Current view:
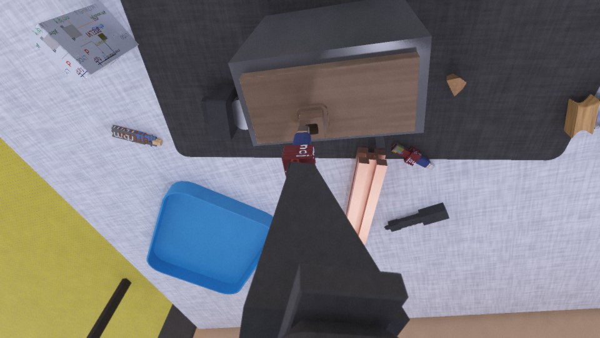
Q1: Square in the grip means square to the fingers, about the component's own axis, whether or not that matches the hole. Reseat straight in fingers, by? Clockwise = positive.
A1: +18°

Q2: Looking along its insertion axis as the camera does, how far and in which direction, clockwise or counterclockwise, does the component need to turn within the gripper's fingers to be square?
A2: It needs to turn 18° clockwise in the fingers.

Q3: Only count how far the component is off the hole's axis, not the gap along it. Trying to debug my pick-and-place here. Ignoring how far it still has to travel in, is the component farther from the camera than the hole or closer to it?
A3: Farther

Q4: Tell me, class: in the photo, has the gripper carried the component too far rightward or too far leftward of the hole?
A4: It has carried it too far leftward.

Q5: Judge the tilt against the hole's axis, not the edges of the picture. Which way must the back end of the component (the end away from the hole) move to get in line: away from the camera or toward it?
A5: Toward it

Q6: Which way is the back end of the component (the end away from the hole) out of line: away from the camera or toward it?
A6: Away from the camera
